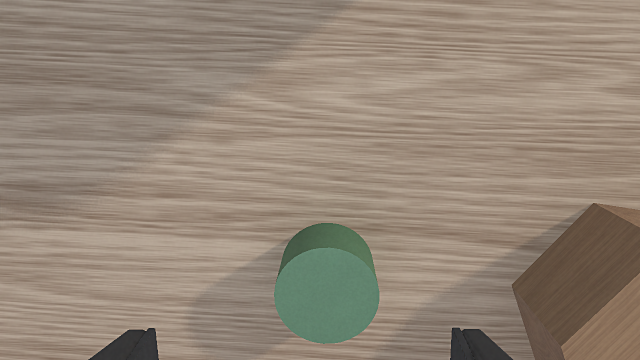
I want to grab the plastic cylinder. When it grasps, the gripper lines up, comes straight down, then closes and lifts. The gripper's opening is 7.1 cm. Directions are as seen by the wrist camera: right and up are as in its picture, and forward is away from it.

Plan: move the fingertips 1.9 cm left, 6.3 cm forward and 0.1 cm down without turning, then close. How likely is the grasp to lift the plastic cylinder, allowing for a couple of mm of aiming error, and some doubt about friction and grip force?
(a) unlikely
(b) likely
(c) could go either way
a

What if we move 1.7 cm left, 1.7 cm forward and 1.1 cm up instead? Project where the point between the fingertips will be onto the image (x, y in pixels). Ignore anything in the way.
(244, 287)

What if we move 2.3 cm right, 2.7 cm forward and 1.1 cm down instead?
(383, 350)

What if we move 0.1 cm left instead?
(298, 346)
